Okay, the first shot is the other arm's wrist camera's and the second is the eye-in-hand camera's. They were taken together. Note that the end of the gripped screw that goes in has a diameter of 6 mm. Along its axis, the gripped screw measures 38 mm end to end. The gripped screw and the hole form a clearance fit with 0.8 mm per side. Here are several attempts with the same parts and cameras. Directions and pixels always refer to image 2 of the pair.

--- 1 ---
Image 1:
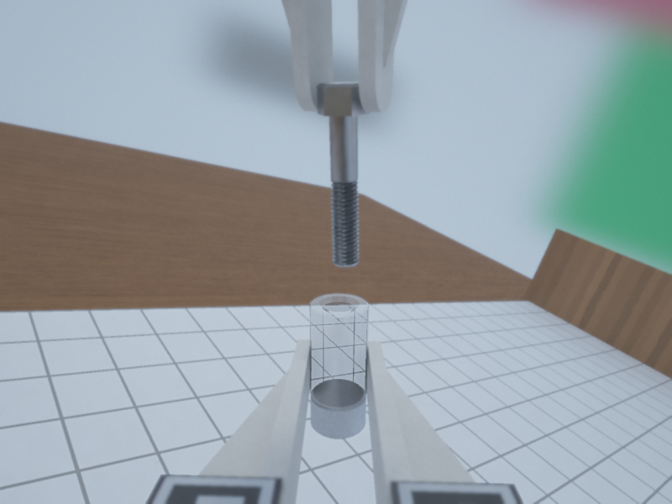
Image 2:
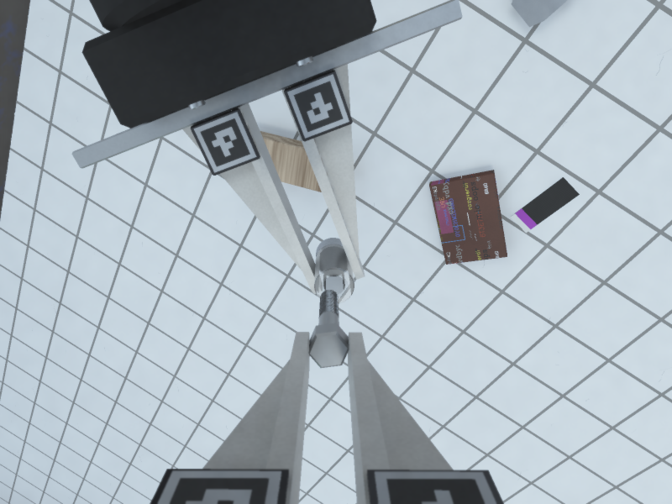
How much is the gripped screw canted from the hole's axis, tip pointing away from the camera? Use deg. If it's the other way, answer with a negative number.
6.1
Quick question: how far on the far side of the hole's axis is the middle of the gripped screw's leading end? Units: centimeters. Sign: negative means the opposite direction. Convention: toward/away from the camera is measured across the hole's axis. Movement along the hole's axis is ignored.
-0.1
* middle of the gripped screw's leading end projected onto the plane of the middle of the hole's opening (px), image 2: (328, 284)

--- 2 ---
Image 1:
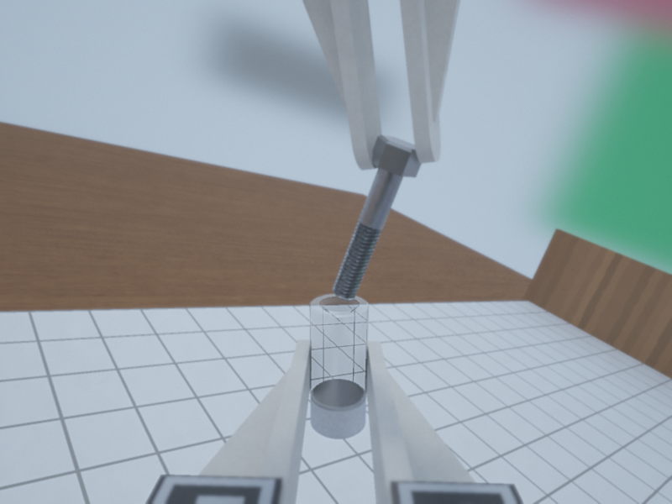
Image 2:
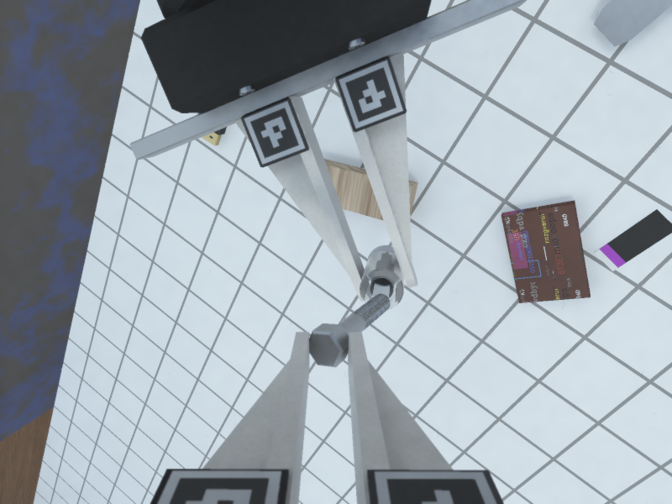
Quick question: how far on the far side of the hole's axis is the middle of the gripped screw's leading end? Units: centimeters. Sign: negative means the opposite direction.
0.4
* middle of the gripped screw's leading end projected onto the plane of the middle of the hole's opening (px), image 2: (382, 301)
